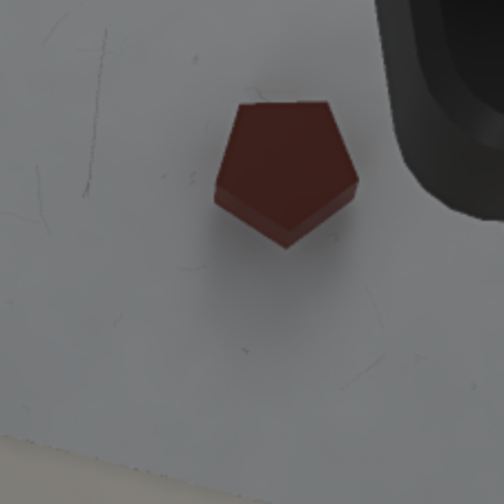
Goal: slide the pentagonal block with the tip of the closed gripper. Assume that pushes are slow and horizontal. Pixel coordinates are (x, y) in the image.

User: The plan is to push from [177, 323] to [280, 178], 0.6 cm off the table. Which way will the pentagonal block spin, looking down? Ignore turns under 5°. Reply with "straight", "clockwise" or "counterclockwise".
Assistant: straight
